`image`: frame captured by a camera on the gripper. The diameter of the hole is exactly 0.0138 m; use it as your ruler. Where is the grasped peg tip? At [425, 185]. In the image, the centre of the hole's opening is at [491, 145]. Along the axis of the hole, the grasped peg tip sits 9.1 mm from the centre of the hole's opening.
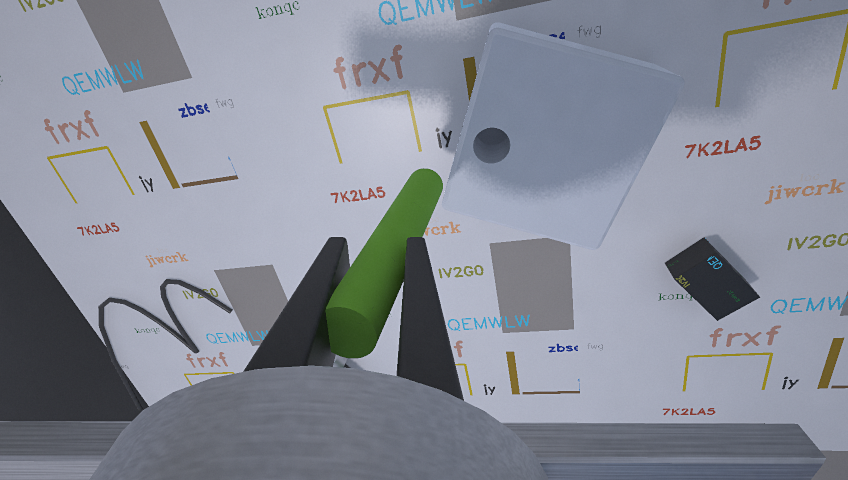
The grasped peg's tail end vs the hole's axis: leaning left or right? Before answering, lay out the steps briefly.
Tip at [425, 185]
50 mm back along its center line: [391, 248]
If it were straight, that would be at [399, 254]
The difference has a component of 9.2 px left
At about 3.58 px/mm, that's 9.2 / 3.58 = 2.6 mm
Its tail end leans asin(2.6 / 50) = 3° that way, so its tip points right
=> Left

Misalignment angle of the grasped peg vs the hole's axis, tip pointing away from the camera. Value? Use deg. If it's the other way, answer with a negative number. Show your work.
If it were straight, the grasped peg would be seen about 24° from end-on
It's seen about 23° from end-on
Its tail end leans 24 - 23 = 1° closer to the camera, so its tip points farther from the camera
=> 1

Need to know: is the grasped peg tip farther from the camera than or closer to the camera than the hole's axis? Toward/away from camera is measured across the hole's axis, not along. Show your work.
Tip at [425, 185], hole at [491, 145]
Gap along the axis ≈ 9.1 mm
Pushed straight in, it lands at [428, 176]
Its miss has a component of 43.1 px farther from the camera
Scale that way ≈ 2.49 px/mm
Offset = 43.1 / 2.49 = 17.3 mm
=> Farther
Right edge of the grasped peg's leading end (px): [442, 189]
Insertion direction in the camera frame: [0.15, -0.50, 0.86]
